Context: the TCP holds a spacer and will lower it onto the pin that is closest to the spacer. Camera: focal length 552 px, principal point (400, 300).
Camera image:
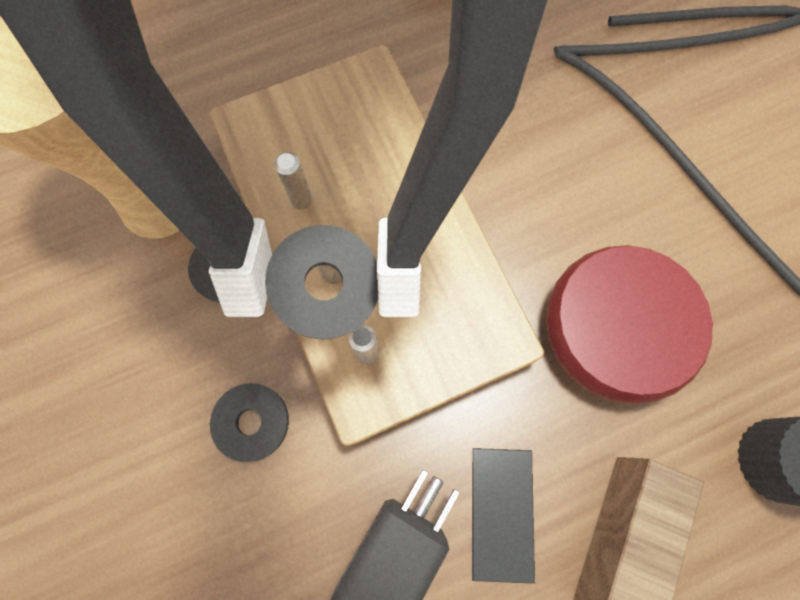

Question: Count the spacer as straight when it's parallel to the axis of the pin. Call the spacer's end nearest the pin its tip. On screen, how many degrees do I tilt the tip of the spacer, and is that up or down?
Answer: 8°, down
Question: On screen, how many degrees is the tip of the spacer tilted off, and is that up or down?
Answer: 8°, up
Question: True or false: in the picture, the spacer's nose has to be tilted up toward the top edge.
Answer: False
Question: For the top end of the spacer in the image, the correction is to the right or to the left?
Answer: left
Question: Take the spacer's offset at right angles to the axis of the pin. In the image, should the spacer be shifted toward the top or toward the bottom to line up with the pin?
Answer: Toward the bottom
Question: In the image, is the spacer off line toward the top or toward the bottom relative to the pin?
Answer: Toward the top
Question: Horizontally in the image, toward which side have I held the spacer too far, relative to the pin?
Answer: The left.
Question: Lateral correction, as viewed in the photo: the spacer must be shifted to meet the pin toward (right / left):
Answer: Right
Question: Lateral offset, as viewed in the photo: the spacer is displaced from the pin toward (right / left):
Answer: Left
